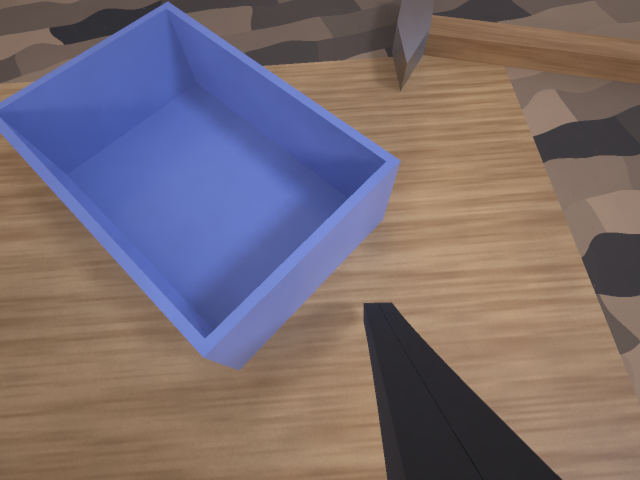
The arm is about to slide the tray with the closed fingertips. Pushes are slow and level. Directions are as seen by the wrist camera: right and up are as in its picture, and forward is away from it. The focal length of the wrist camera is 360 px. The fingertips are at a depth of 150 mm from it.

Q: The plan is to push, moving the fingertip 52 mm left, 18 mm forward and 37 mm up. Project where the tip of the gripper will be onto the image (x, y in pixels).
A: (258, 223)

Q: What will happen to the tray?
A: It slides along with almost no turn.

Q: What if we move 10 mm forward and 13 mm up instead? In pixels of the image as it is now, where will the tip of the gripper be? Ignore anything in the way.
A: (373, 277)

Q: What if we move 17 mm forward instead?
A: (371, 303)

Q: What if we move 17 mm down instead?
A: (377, 350)

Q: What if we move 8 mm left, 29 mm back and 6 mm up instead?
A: (367, 308)
